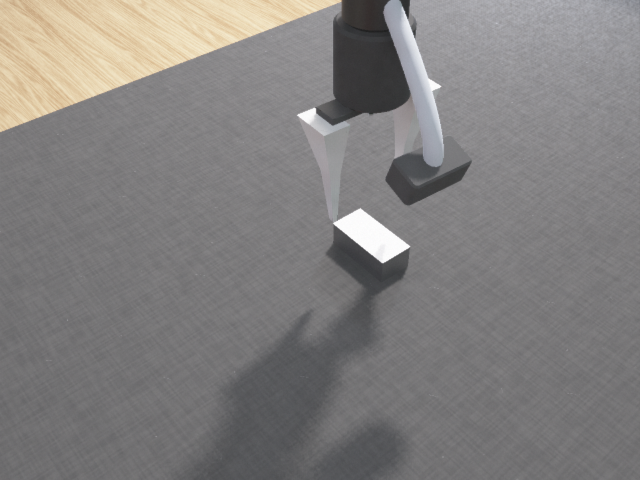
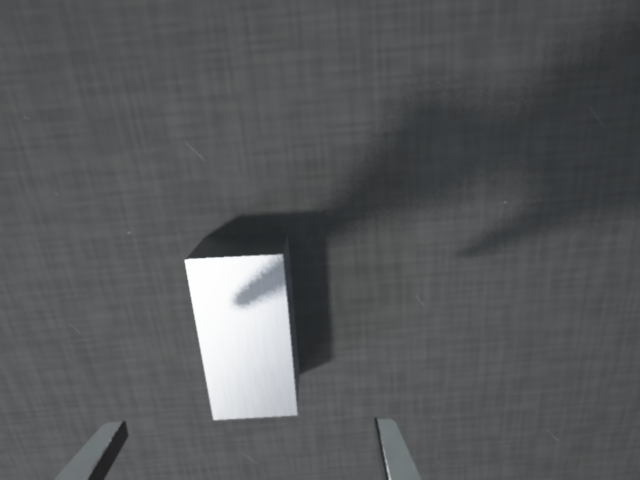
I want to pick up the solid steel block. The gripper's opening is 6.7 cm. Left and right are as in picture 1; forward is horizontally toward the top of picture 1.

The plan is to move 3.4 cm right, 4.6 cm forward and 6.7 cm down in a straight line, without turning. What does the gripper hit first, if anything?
The solid steel block
